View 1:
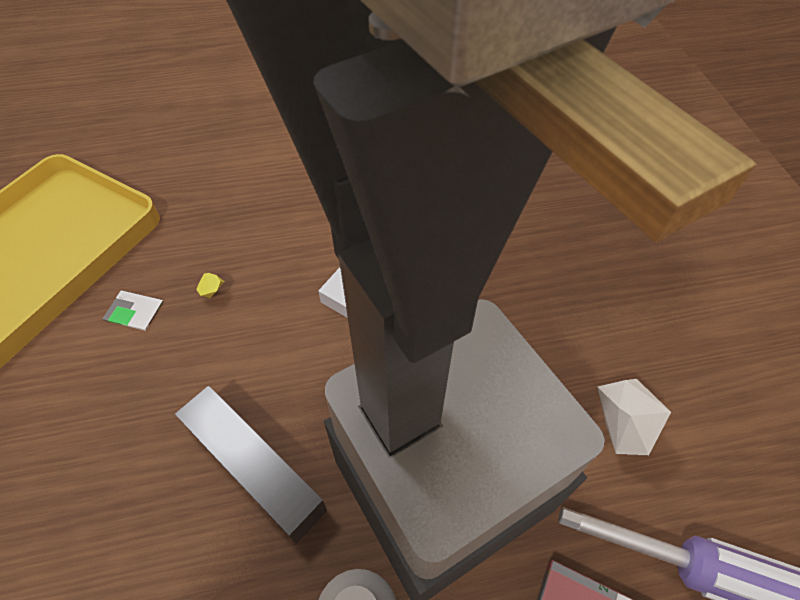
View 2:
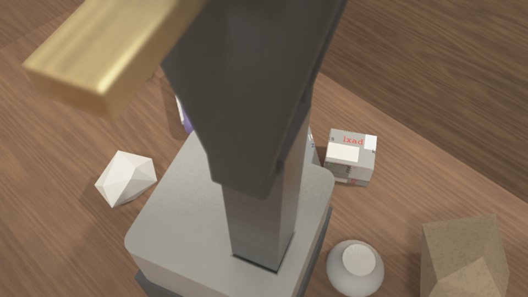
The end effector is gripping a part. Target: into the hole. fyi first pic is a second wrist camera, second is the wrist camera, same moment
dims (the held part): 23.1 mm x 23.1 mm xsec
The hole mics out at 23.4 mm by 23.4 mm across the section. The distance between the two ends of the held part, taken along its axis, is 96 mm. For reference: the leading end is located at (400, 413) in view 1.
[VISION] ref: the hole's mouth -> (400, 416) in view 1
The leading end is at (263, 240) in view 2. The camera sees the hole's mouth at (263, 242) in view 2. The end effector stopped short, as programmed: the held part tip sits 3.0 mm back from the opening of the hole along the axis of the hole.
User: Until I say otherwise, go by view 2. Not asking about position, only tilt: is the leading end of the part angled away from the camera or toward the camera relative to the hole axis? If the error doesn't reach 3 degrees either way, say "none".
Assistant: none
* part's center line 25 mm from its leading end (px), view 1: (400, 386)
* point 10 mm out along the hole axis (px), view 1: (400, 406)
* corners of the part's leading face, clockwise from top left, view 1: (360, 404), (409, 376), (440, 422), (389, 452)
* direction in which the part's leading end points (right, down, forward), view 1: [0.00, 0.56, 0.83]
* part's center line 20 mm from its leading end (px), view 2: (263, 223)
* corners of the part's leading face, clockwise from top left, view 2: (251, 212), (294, 228), (276, 271), (232, 252)
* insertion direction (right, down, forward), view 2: [0.00, 0.56, 0.83]
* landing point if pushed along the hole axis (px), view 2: (263, 243)
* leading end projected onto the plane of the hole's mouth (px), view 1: (400, 416)
